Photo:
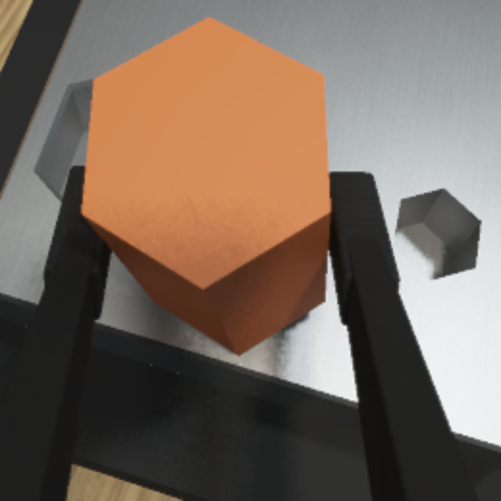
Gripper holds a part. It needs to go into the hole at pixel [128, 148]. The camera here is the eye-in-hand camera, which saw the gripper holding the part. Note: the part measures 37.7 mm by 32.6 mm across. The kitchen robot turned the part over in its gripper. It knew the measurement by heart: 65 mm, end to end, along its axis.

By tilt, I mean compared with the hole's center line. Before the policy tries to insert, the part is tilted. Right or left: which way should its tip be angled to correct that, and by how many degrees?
Left, 5.5 degrees
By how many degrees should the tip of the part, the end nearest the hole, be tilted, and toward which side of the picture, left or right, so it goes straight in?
5.5° to the left
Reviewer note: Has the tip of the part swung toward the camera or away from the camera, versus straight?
The tip has swung 1.7° away from the camera.
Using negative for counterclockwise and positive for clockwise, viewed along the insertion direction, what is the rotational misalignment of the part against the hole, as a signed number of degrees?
-14.7°
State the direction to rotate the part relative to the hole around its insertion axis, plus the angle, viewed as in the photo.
clockwise, 14.7°
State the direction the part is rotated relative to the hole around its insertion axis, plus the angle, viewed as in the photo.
counterclockwise, 14.7°
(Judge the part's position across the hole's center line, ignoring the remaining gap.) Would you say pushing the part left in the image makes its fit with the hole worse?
No
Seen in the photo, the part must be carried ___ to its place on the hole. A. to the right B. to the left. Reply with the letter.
B
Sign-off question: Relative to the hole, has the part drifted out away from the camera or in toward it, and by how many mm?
In toward the camera, 26.4 mm
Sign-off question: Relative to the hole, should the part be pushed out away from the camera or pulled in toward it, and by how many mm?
Out away from the camera, 26.4 mm
